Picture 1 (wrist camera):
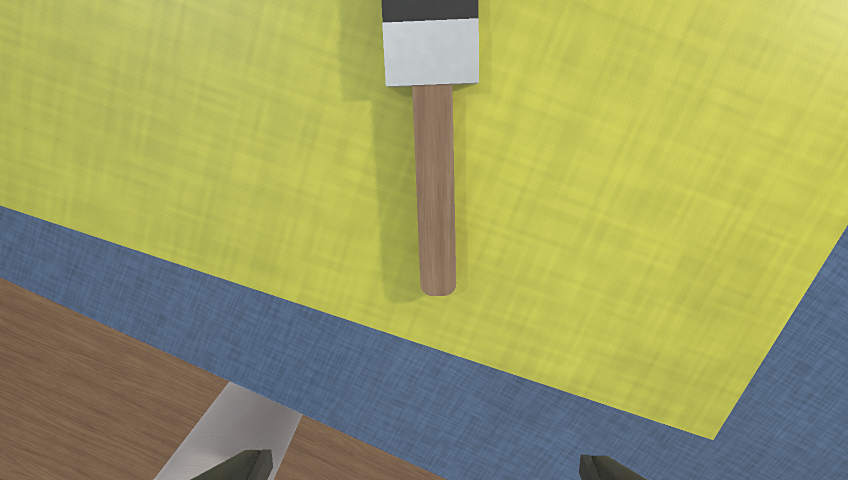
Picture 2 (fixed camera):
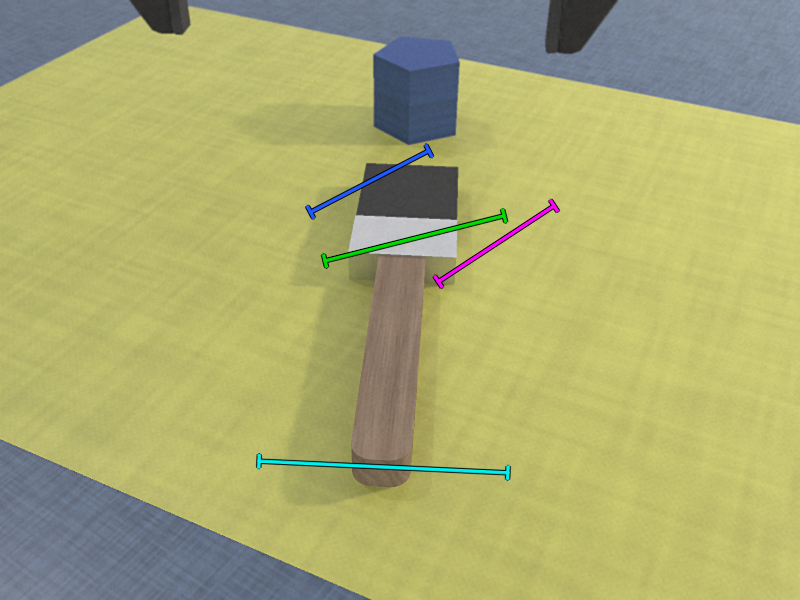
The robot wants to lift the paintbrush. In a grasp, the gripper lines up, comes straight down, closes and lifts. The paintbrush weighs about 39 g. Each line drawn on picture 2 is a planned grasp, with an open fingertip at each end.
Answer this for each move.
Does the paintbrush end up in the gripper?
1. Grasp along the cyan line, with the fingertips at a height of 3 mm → Yes.
